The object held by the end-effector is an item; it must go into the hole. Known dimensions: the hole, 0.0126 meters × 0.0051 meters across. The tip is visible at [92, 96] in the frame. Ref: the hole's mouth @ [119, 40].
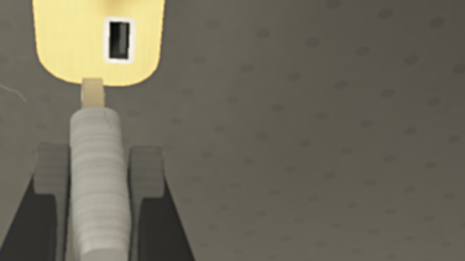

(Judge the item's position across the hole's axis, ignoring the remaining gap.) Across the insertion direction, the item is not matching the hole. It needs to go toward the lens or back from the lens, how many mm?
Toward the lens, 1 mm.
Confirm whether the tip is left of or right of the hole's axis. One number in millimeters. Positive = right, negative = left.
-5
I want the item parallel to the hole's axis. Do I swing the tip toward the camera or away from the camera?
Toward
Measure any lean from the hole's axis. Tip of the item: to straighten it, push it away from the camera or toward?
Toward
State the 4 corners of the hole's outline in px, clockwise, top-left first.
[108, 20], [130, 21], [128, 60], [108, 59]
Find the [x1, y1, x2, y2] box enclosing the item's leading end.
[81, 76, 102, 116]
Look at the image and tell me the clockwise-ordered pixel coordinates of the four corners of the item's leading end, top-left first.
[81, 76], [102, 76], [101, 115], [81, 116]
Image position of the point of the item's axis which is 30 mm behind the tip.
[99, 211]
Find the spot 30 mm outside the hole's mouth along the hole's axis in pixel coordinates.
[109, 140]
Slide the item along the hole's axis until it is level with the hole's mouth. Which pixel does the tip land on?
[99, 42]
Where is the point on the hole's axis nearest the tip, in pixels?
[113, 95]
